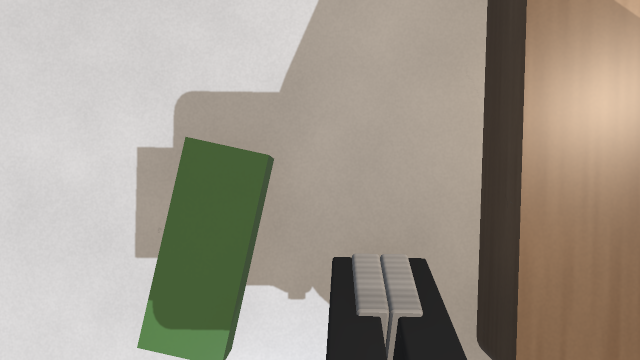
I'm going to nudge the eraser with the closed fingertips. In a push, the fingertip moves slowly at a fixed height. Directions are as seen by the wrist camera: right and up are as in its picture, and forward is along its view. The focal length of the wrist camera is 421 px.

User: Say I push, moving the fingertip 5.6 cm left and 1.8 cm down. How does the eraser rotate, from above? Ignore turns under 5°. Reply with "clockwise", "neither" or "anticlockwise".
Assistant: clockwise
